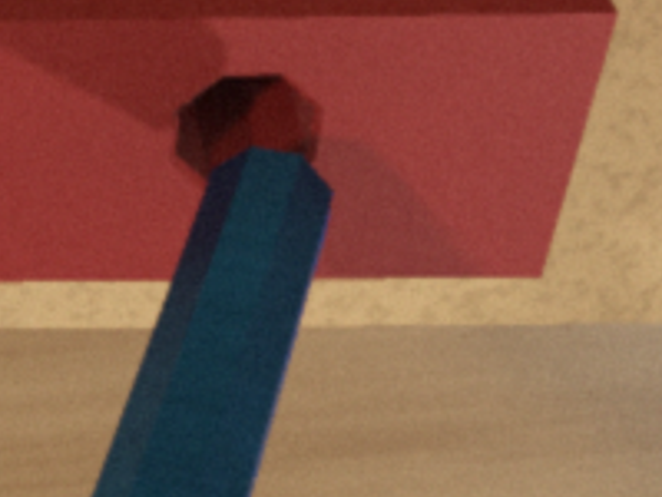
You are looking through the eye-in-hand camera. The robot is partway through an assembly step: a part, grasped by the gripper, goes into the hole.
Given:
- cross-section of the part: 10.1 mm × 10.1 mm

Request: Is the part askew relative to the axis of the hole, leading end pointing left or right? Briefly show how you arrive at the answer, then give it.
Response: Leading end at [269, 199]
30 mm back along its center line: [192, 438]
If it were straight, that would be at [327, 457]
The difference has a component of 127.9 px left
At about 14.1 px/mm, that's 127.9 / 14.1 = 9.1 mm
Its back end leans asin(9.1 / 30) = 18° that way, so its leading end points right
=> right
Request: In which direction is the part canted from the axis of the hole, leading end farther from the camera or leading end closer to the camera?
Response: farther
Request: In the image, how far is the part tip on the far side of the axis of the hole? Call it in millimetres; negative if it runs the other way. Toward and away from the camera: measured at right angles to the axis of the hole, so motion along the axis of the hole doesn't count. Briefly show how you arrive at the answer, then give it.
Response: Leading end at [269, 199], hole at [245, 135]
Gap along the axis ≈ 8.8 mm
Pushed straight in, it lands at [255, 137]
Its miss has a component of 4.5 px farther from the camera
Scale that way ≈ 9.16 px/mm
Offset = 4.5 / 9.16 = 0.5 mm
=> 0.5
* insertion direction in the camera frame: [0.02, -0.69, 0.73]
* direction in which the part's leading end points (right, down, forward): [0.34, -0.64, 0.69]
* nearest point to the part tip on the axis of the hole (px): [258, 197]
